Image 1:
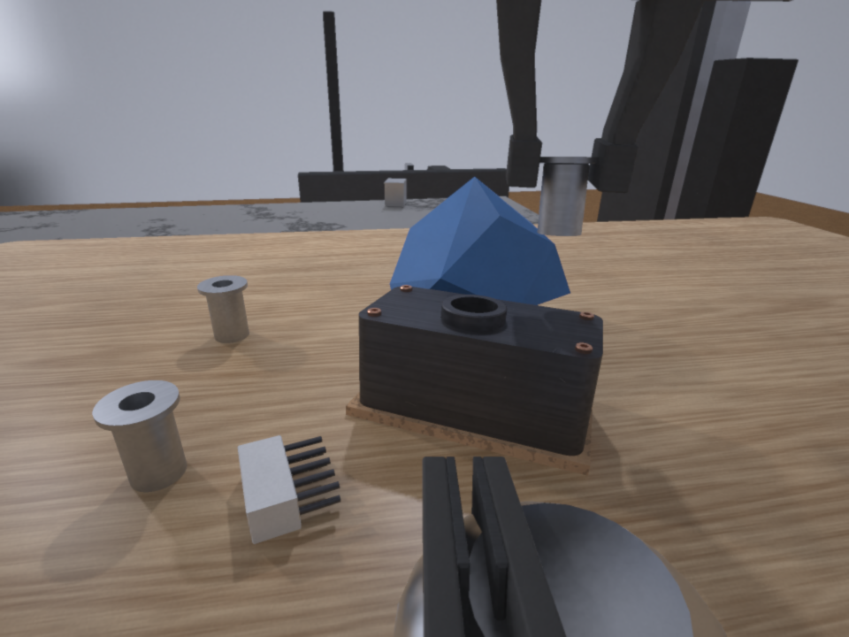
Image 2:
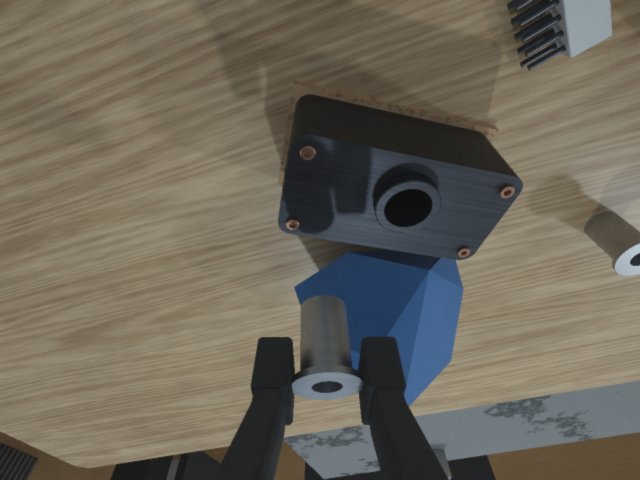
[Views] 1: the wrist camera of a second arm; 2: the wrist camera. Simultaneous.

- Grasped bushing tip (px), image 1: (559, 233)
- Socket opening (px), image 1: (474, 304)
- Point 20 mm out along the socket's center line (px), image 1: (479, 246)
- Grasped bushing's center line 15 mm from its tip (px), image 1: (563, 191)
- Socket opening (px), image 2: (408, 208)
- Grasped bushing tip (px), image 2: (323, 308)
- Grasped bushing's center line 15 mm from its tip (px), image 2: (325, 349)
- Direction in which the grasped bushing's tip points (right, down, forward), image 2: [-0.04, -0.72, 0.69]
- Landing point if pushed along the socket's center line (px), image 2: (322, 263)
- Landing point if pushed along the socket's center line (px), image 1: (550, 287)
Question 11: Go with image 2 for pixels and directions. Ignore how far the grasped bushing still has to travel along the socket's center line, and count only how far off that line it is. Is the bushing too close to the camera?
No.
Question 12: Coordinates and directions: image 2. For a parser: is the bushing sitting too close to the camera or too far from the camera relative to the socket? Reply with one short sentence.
It is too far from the camera.
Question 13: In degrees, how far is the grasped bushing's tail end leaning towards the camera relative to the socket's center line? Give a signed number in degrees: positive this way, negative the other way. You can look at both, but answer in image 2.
-3.7
